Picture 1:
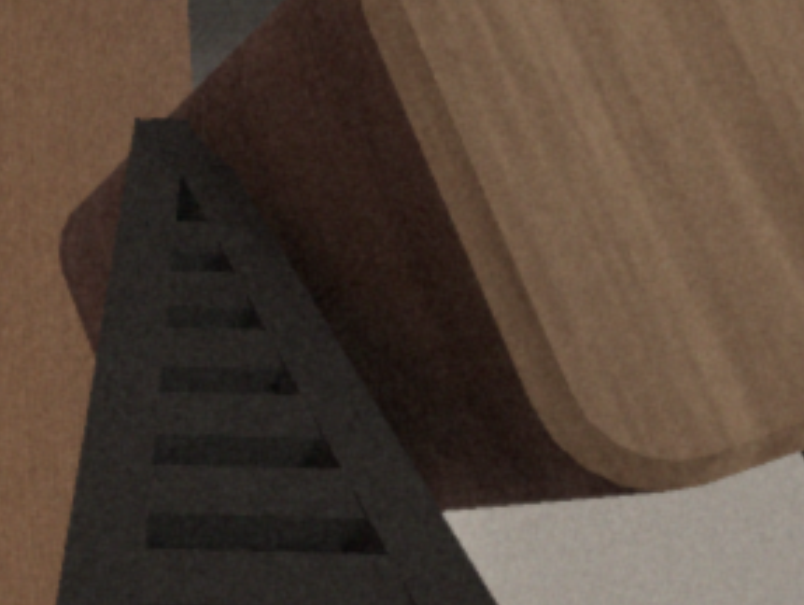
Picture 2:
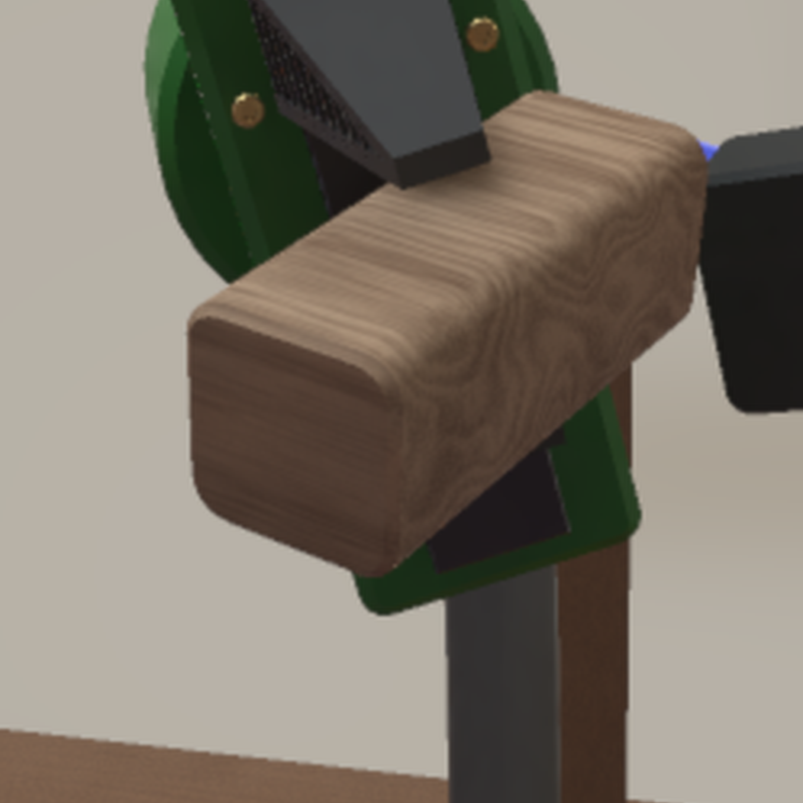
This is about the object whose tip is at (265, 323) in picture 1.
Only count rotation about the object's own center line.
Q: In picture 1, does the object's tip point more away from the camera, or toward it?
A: away

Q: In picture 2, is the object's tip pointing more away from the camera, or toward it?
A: toward

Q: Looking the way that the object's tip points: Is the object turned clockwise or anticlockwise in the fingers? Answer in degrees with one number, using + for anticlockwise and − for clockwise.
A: 20
